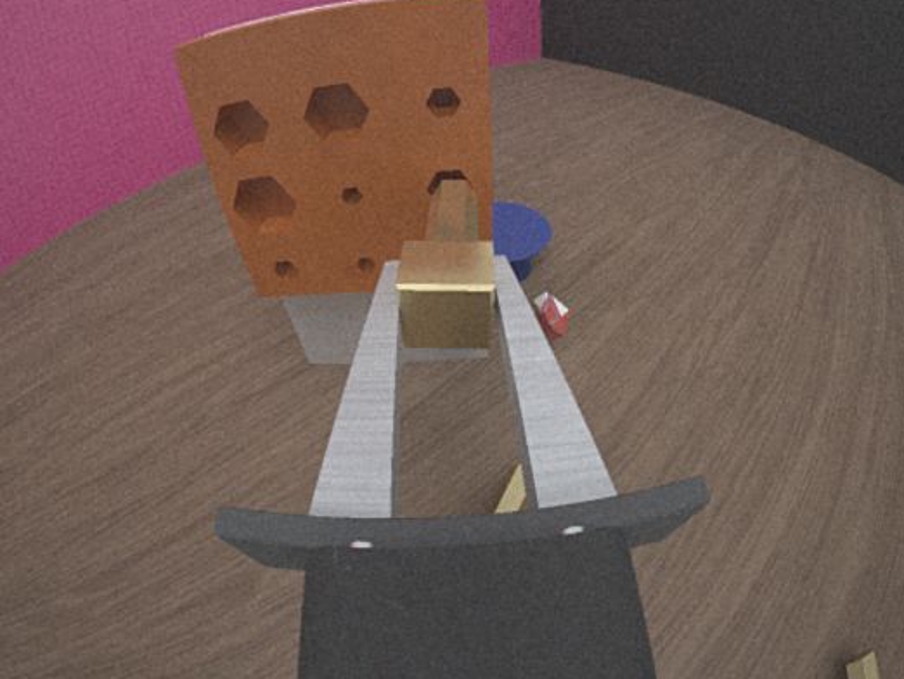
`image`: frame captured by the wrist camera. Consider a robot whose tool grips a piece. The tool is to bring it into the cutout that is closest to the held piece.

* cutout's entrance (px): (449, 188)
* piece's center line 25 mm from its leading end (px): (451, 235)
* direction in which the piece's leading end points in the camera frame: [0.06, -0.64, 0.77]
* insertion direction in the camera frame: [-0.02, -0.62, 0.78]
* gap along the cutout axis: 5 mm
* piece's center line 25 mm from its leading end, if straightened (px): (457, 233)
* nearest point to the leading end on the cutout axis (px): (450, 194)
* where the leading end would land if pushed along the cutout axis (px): (453, 191)
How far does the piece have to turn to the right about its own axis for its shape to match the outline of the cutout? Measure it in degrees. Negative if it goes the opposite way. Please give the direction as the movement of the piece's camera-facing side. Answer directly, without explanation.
-2
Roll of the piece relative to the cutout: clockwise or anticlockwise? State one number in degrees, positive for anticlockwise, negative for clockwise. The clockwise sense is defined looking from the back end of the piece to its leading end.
-2
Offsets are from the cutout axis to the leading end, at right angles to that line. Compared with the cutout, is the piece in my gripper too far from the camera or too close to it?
It's too far from the camera.
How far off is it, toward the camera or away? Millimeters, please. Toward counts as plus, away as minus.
-1 mm
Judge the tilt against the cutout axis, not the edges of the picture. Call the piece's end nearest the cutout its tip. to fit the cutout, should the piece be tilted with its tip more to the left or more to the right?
left
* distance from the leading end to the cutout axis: 2 mm
